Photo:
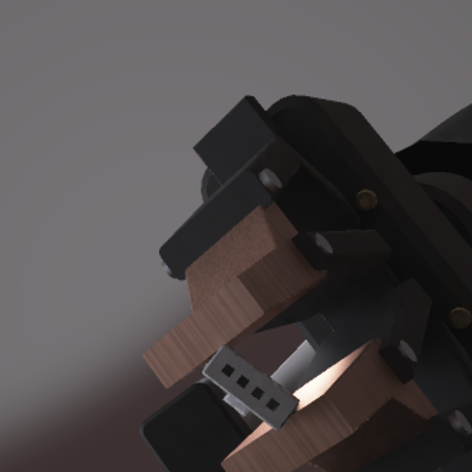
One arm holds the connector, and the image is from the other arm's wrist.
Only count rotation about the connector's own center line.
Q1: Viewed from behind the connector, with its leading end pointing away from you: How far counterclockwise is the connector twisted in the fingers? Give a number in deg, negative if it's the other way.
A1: -16
